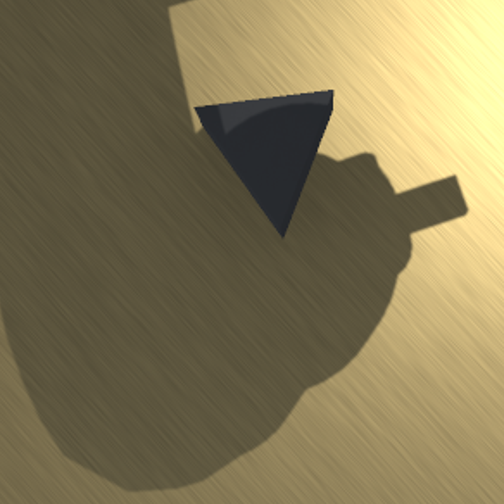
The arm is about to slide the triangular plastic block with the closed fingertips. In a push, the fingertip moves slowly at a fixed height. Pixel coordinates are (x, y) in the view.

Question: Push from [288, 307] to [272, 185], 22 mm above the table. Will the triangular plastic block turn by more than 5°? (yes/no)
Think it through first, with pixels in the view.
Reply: In the view, it goes mostly up.
The center of mass is at [271, 150].
The push's line passes through the center of mass.
Pushing up, through the center of mass, slides it with almost no turn.
Answer: no
